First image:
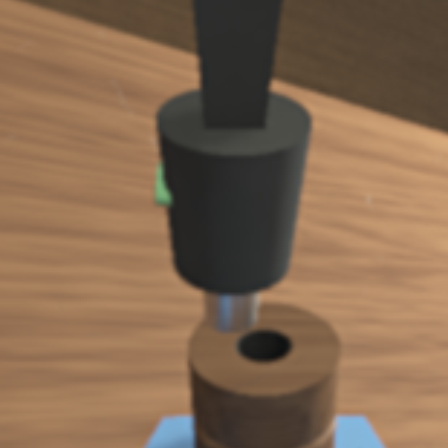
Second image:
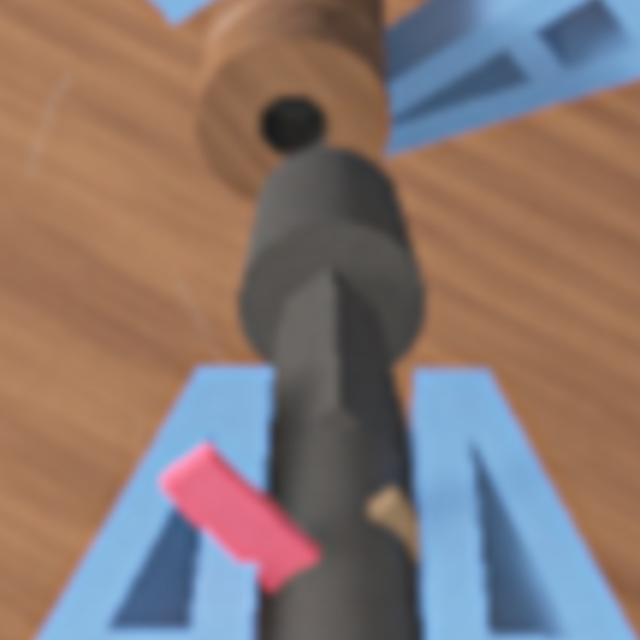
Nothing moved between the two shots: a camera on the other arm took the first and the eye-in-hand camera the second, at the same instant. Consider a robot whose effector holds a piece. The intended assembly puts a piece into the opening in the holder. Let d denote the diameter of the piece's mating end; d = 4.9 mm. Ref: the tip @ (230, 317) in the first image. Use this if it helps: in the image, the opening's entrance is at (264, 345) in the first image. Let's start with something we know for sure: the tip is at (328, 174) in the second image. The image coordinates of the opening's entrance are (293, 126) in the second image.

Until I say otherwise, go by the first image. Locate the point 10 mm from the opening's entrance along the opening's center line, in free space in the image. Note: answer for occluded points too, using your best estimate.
(264, 253)
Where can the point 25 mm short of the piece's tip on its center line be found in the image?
(235, 42)
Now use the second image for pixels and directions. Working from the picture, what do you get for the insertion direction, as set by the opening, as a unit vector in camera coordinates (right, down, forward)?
[0.00, -0.50, 0.86]
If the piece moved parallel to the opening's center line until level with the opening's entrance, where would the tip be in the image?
(328, 149)
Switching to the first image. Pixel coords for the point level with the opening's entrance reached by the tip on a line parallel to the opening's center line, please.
(231, 351)
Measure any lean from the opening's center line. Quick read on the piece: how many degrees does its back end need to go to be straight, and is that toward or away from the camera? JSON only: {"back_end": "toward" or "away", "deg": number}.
{"back_end": "away", "deg": 3}
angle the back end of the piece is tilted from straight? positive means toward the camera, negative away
+3°
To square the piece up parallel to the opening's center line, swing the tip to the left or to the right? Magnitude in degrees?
right, 2°
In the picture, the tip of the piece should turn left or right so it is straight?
right
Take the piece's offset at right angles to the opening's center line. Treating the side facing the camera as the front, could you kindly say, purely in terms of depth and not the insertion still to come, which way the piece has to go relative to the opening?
Toward the back
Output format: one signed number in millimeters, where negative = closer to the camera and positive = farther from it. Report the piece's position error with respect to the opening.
-0.8
